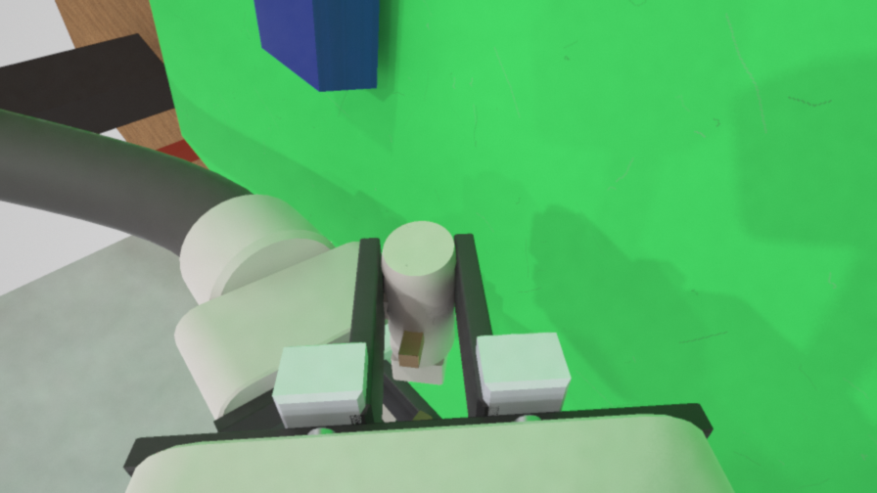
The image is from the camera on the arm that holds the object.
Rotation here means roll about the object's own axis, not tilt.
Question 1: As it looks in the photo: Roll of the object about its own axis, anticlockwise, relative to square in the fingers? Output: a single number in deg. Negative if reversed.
-12

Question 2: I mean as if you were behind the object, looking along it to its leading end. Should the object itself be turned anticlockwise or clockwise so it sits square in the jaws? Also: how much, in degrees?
12° anticlockwise

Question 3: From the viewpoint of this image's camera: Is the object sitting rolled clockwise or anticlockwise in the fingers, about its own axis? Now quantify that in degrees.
12° clockwise
